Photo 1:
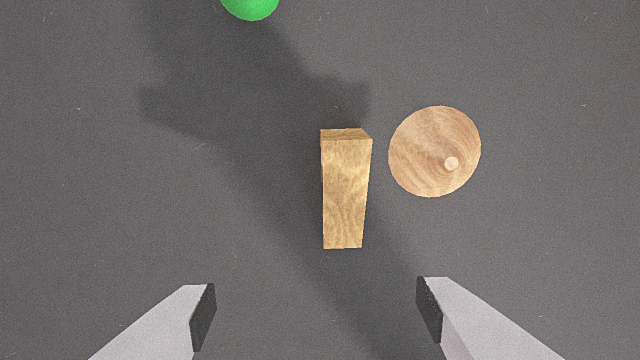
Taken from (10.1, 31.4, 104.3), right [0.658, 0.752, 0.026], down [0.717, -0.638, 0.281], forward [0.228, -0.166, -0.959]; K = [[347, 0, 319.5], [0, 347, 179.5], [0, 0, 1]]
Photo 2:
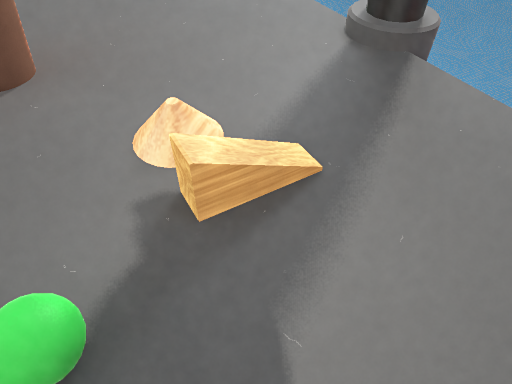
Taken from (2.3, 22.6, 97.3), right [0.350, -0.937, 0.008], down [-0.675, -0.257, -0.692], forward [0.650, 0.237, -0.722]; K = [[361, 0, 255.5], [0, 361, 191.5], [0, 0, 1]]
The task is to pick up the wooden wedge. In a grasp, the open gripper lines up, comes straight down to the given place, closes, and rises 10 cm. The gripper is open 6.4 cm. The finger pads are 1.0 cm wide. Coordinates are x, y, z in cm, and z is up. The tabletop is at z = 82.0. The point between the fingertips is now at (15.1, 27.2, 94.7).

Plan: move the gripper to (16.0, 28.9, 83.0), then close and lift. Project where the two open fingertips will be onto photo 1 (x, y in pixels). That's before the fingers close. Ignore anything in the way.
(292, 179) and (392, 176)

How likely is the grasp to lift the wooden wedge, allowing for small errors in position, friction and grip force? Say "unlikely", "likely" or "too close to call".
likely

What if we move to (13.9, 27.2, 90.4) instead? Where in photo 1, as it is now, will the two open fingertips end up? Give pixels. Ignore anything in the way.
(221, 216) and (369, 212)

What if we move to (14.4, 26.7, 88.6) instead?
(230, 216) and (362, 212)

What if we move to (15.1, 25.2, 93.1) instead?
(188, 302) and (360, 296)

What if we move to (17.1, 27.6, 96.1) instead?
(263, 359) and (482, 351)

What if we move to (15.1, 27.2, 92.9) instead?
(228, 266) and (401, 260)

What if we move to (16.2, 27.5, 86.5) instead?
(273, 216) and (389, 212)

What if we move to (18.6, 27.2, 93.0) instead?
(293, 327) and (456, 321)
